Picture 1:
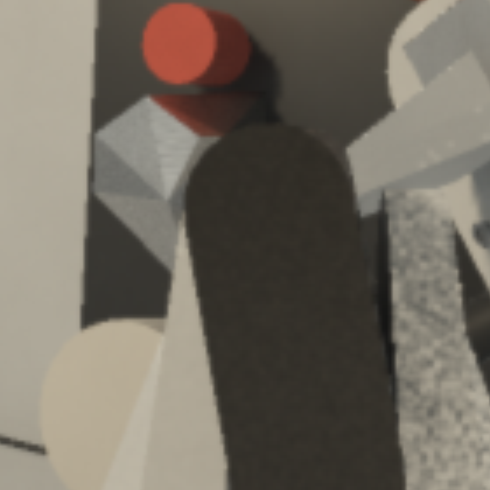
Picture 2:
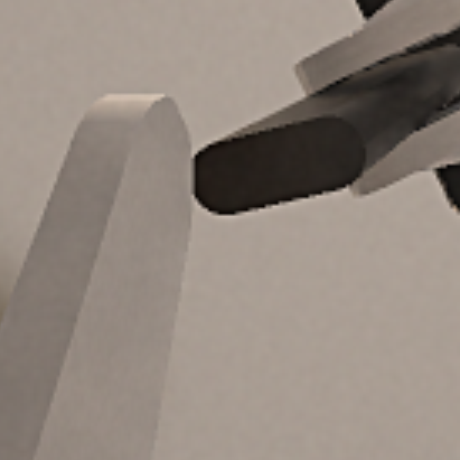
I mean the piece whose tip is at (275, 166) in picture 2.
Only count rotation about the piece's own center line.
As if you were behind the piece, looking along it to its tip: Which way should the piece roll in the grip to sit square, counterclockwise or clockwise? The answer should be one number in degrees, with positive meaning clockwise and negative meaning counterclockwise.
+12
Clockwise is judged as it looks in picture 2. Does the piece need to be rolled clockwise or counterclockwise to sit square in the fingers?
Counterclockwise
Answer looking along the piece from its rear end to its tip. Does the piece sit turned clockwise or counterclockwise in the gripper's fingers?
Counterclockwise
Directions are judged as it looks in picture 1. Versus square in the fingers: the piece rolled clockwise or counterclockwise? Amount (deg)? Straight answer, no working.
12° counterclockwise
